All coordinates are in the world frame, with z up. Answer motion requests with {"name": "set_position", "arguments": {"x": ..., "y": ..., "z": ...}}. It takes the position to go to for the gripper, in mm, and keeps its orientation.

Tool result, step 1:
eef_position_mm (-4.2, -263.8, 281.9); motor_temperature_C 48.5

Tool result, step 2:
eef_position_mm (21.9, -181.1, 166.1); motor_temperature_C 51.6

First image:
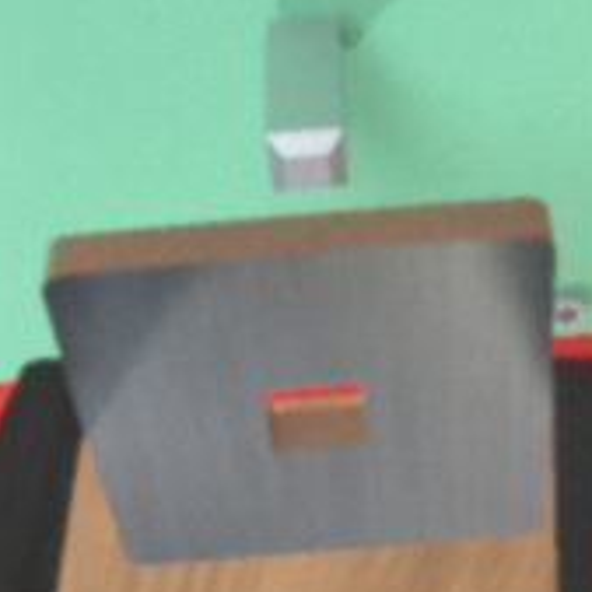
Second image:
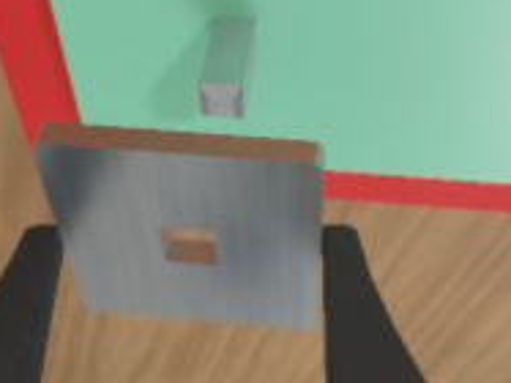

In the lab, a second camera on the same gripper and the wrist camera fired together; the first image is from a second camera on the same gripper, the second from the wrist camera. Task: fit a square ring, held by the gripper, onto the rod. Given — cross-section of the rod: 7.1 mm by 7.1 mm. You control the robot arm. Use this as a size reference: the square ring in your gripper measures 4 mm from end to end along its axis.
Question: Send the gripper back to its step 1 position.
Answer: {"name": "set_position", "arguments": {"x": -4.2, "y": -263.8, "z": 281.9}}

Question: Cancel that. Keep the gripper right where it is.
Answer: {"name": "set_position", "arguments": {"x": 21.9, "y": -181.1, "z": 166.1}}

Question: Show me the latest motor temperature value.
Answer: 51.6 C

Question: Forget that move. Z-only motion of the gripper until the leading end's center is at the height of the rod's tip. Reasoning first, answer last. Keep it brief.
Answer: Now at (21.9, -181.1, 166.1)
Move by (0.0, 0.0, -24.4)
x: 21.9 + 0.0 = 21.9
y: -181.1 + 0.0 = -181.1
z: 166.1 - 24.4 = 141.7
=> {"name": "set_position", "arguments": {"x": 21.9, "y": -181.1, "z": 141.7}}
